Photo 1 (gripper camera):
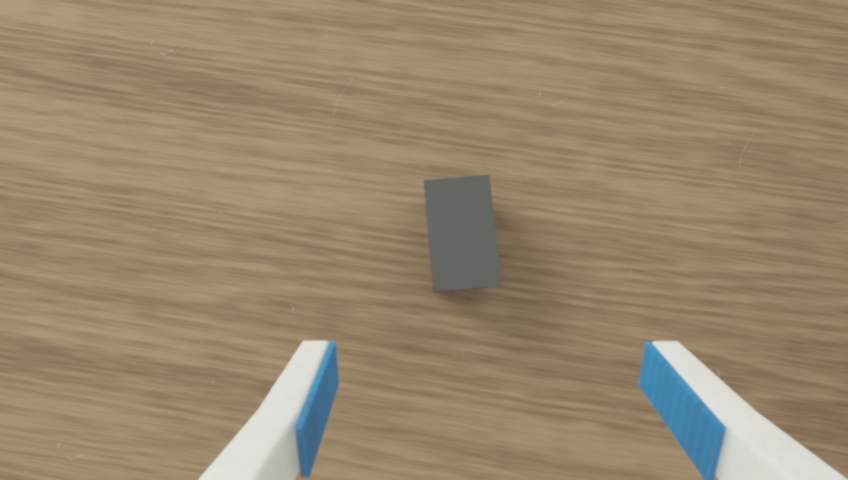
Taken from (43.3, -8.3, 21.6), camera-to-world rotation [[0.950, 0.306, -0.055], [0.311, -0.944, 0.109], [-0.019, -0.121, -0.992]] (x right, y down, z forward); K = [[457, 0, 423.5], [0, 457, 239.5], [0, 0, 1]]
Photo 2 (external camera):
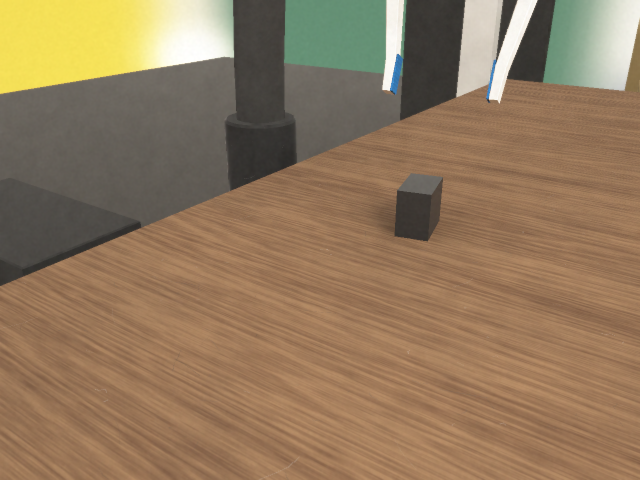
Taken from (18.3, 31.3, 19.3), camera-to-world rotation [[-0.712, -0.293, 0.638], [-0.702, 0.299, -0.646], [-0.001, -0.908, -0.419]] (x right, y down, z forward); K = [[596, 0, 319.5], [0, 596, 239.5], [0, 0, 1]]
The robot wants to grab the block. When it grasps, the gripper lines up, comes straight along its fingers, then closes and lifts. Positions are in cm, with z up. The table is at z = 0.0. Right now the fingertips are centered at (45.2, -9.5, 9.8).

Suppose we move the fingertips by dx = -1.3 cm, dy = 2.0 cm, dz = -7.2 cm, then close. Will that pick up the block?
Yes.

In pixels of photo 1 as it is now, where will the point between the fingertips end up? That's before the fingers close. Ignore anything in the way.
(450, 280)

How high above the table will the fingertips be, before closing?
2.5 cm
